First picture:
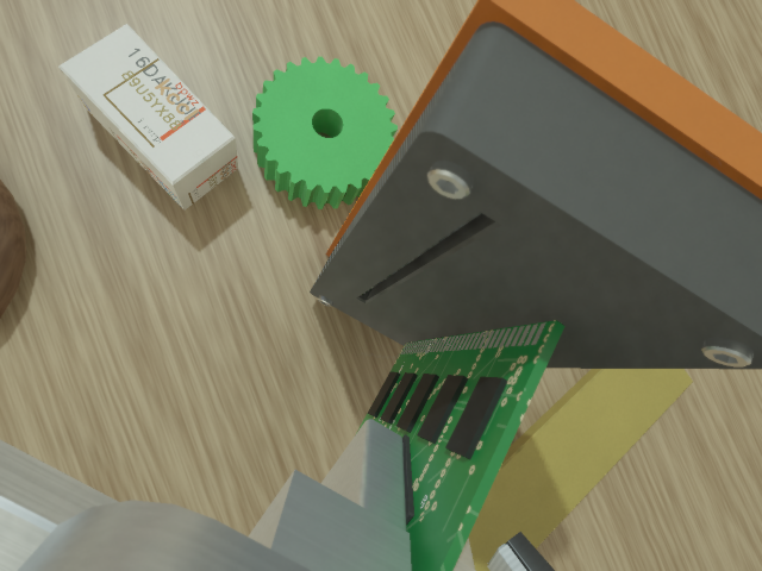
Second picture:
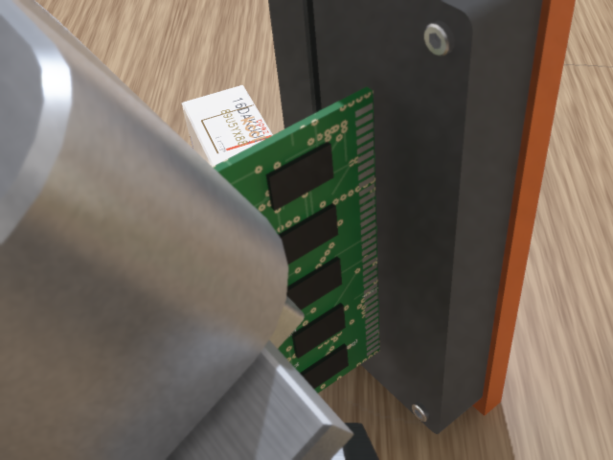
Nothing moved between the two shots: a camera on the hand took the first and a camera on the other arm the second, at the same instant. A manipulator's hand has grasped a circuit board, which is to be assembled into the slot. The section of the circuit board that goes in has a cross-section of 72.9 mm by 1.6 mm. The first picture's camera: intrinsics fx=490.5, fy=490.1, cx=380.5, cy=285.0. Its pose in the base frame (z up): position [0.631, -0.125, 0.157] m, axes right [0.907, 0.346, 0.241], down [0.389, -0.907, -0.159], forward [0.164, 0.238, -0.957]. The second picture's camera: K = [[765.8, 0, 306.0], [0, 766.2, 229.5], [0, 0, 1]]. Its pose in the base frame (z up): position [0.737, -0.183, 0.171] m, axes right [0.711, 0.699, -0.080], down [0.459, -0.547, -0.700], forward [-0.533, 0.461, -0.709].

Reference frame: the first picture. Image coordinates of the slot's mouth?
(401, 275)
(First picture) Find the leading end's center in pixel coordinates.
(459, 336)
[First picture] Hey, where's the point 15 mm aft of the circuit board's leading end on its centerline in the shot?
(426, 399)
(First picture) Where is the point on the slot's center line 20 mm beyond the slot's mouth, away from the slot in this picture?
(351, 371)
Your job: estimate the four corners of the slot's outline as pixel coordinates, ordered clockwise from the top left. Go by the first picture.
(359, 298), (477, 218), (491, 226), (365, 302)
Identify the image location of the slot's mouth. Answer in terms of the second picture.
(320, 154)
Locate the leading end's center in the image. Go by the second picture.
(375, 240)
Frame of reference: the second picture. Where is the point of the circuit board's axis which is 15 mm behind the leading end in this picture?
(314, 277)
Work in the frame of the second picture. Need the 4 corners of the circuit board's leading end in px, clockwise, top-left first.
(367, 93), (374, 97), (380, 346), (375, 342)
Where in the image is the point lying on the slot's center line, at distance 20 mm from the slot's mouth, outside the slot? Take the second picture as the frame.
(241, 200)
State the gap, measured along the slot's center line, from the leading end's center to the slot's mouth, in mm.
2.2
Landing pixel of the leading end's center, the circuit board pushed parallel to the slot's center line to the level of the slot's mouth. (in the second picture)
(383, 234)
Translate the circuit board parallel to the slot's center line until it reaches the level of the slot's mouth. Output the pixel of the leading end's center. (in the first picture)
(463, 327)
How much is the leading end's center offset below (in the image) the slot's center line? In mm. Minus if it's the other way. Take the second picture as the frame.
20.5
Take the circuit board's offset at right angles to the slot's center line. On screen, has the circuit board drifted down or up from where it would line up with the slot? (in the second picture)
Down
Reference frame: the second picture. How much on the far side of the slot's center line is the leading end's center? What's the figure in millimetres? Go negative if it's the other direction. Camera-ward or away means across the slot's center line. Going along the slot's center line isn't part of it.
-4.6
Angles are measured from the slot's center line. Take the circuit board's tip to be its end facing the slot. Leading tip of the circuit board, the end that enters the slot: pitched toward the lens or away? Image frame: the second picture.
Toward the lens
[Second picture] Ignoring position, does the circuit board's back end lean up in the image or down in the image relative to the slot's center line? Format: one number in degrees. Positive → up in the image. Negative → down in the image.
2
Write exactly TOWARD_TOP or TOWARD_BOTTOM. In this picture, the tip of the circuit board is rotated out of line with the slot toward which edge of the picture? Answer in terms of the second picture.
TOWARD_BOTTOM
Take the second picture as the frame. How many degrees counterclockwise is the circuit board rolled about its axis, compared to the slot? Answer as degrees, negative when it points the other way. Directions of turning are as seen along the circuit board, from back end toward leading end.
0
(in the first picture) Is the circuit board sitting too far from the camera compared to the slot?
Yes
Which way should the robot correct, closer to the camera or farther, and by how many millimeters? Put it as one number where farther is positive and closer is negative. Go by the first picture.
-14.1 mm
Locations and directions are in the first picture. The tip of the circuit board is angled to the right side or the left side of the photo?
It is angled to the right side.
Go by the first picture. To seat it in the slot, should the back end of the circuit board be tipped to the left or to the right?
right
